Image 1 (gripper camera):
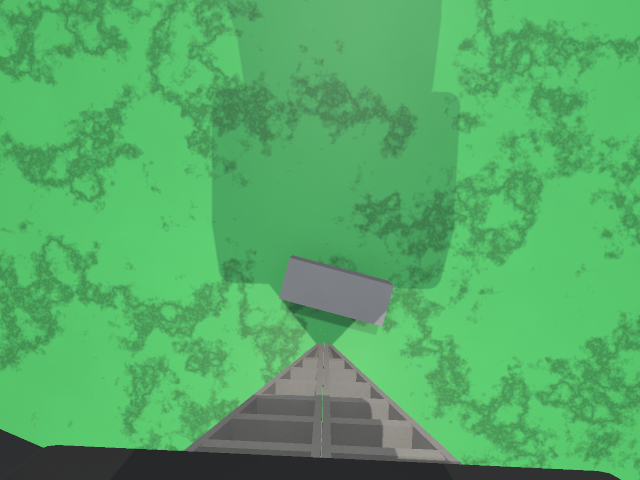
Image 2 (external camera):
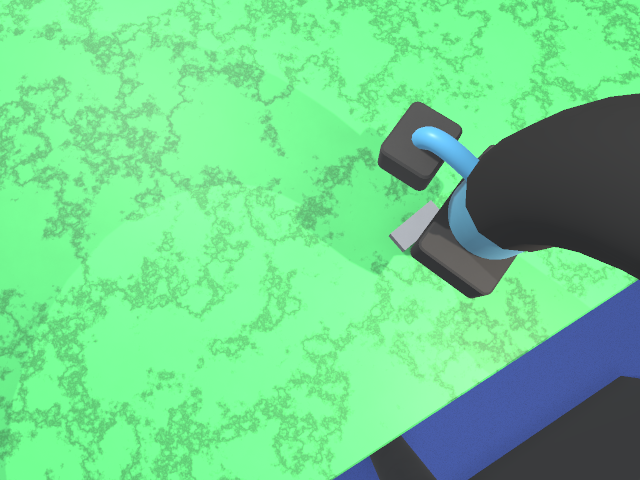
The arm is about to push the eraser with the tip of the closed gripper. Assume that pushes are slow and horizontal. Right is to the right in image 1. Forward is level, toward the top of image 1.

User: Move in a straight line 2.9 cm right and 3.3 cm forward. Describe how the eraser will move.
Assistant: It slides, and turns counterclockwise by about 40° (seen from above).
